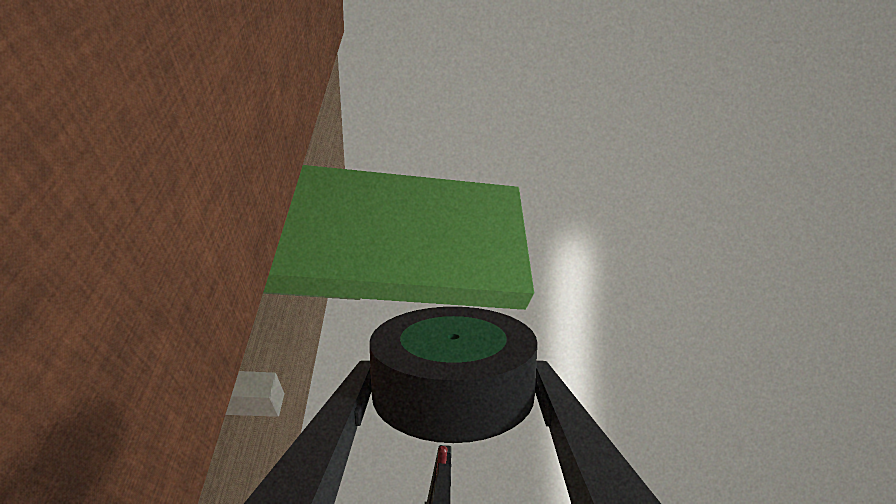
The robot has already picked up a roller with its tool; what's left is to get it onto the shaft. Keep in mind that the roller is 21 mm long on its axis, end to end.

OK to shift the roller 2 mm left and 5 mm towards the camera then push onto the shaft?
Not yet. That move goes the wrong way. Swing the roller's back end 5° right and 7° towards the camera, pivoting on its leading end. Shift the roller 2 mm left and 5 mm away from the camera. Then guide it straight on.
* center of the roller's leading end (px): [453, 391]
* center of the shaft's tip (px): [443, 447]
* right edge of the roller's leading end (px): [533, 394]
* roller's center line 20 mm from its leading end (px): [453, 339]
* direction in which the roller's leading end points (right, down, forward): [0.00, 0.97, 0.25]
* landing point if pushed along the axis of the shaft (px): [446, 457]
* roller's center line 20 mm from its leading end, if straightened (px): [458, 343]
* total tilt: 9°
